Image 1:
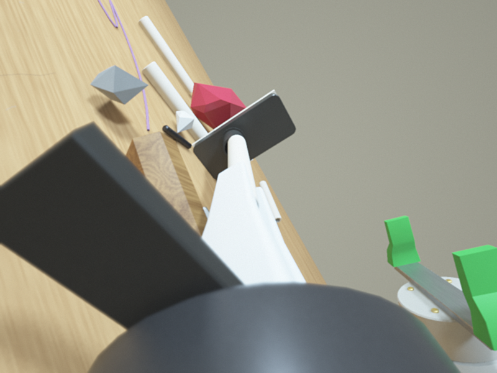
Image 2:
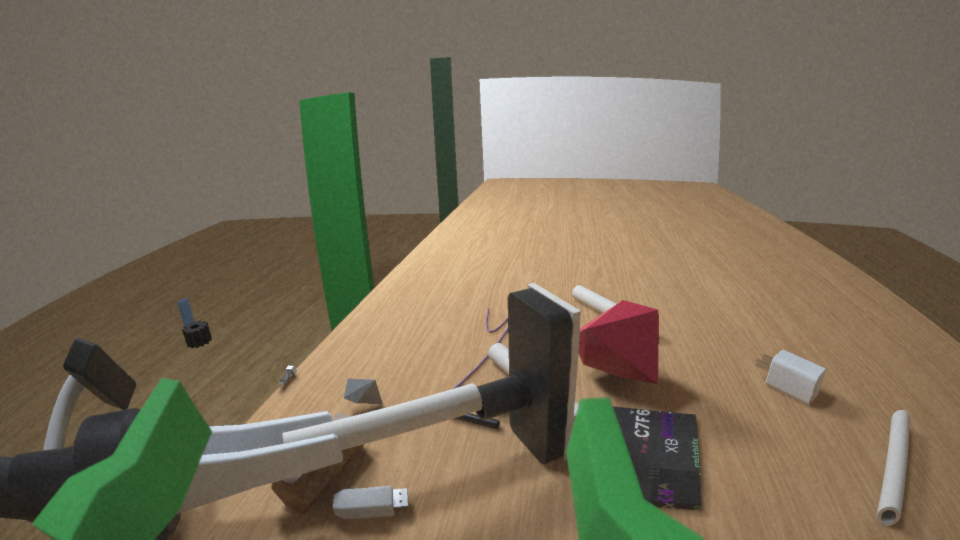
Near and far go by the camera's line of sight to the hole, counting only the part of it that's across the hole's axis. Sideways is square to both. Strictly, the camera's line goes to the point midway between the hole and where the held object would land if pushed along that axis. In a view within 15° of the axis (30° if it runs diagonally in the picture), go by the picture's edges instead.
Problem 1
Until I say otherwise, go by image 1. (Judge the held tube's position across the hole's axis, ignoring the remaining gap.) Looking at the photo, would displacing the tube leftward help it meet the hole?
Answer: Yes
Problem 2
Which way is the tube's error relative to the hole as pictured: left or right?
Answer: Right
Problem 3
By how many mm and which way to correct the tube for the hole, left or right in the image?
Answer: 2.9 mm left
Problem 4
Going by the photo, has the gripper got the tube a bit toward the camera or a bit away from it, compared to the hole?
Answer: A bit toward the camera, 4.0 mm.
